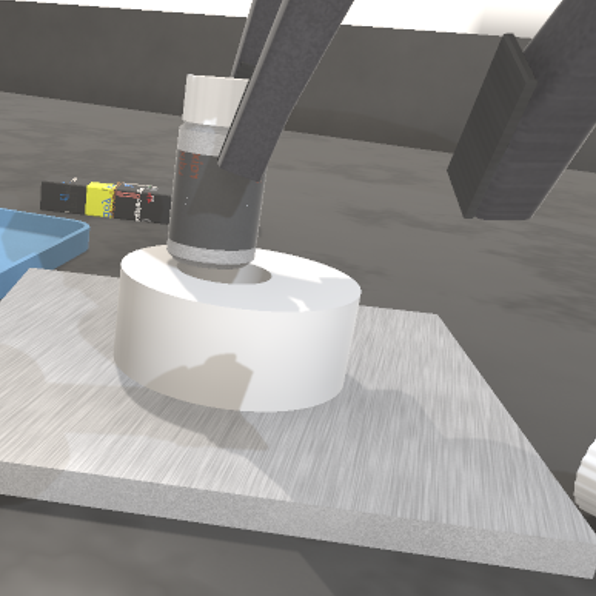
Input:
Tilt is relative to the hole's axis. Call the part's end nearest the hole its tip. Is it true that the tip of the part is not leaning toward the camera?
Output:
No
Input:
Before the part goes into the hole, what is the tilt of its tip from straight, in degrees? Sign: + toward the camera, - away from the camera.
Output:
+2°
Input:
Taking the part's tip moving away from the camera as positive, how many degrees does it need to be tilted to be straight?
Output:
2°
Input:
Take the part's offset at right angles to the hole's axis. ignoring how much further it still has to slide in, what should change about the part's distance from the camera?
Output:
make it closer
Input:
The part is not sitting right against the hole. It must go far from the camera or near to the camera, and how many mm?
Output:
Near to the camera, by 4 mm.
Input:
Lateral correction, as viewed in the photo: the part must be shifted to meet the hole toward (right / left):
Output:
Right
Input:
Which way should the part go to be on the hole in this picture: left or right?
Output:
right
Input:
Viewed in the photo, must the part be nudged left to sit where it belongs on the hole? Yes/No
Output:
No
